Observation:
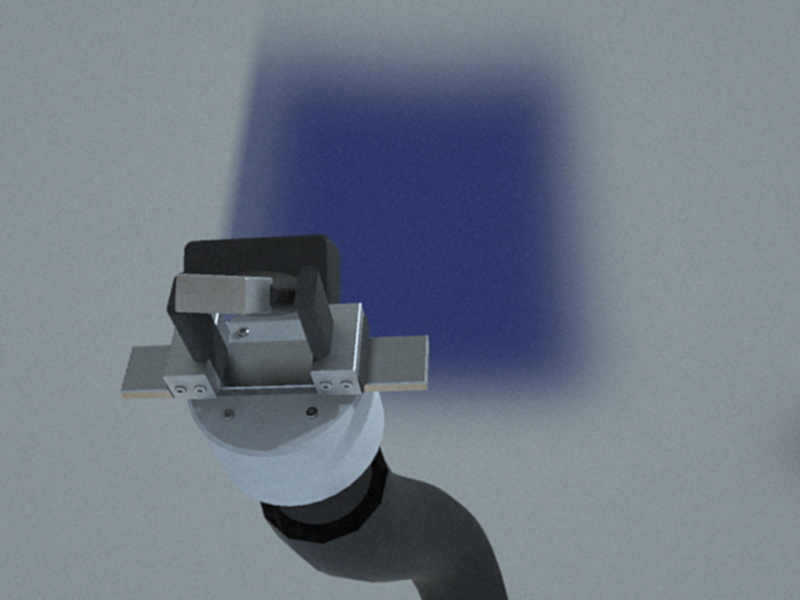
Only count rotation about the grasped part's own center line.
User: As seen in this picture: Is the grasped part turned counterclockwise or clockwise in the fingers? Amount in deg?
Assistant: clockwise, 5°

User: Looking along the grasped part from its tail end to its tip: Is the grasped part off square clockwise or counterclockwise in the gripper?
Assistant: counterclockwise

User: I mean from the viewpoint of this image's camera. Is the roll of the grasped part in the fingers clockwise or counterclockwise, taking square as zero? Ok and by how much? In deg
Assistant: clockwise, 5°

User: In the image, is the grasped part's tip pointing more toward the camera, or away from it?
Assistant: toward

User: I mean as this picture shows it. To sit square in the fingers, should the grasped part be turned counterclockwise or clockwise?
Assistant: counterclockwise
